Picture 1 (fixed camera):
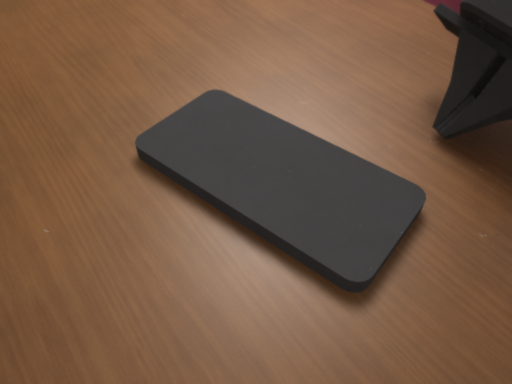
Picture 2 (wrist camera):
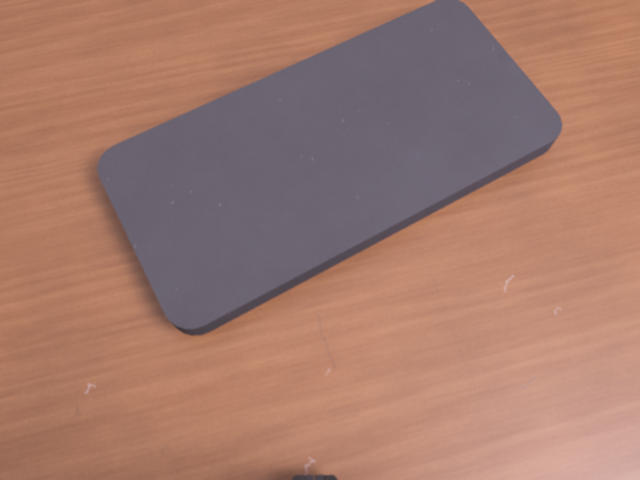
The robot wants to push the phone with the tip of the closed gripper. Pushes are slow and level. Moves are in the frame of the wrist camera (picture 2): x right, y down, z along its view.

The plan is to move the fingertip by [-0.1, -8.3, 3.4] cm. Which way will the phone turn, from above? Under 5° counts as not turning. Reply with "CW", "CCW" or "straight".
CW
